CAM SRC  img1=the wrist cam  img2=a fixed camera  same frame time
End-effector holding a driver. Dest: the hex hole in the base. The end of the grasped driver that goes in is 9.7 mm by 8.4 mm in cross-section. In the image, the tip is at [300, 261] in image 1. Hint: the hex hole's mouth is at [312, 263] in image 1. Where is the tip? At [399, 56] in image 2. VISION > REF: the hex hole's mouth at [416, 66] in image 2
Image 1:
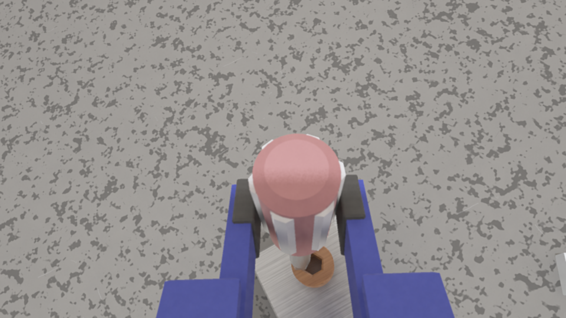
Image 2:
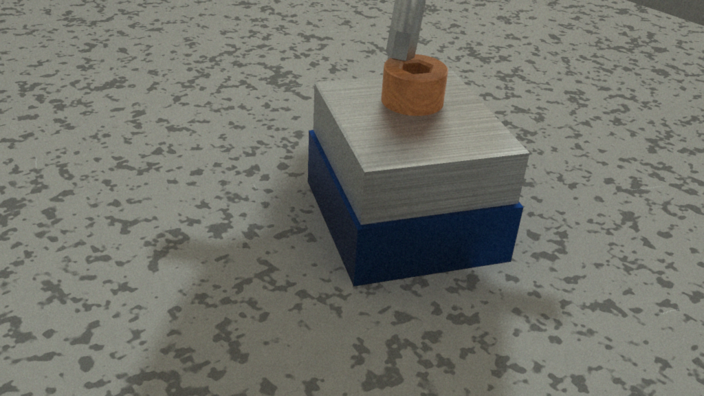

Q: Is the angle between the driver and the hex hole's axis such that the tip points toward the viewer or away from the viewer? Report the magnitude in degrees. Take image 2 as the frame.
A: 2° toward
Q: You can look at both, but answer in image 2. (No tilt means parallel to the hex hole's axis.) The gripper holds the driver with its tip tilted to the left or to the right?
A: The tip is tilted to the left.
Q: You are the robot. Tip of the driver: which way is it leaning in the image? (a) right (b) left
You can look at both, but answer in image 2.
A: b
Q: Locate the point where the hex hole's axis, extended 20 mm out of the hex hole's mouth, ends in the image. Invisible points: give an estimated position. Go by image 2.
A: [422, 7]
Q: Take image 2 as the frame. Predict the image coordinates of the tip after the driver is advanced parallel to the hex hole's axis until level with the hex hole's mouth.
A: [399, 62]
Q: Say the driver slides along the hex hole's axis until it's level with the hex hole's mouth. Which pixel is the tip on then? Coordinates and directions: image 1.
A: [300, 261]
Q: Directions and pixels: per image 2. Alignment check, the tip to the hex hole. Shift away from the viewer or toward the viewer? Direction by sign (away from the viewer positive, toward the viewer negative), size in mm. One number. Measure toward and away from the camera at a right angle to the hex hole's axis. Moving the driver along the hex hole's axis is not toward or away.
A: -1.6
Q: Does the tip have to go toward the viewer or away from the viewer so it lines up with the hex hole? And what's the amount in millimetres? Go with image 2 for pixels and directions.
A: 1.6 mm toward
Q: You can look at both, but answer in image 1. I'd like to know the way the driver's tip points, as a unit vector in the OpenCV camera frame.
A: [0.04, 0.39, 0.92]
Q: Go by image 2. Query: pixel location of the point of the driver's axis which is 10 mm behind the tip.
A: [405, 27]
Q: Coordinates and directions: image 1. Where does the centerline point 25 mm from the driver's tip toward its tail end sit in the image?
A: [299, 251]
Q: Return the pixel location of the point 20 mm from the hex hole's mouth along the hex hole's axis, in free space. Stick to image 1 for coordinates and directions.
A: [309, 258]
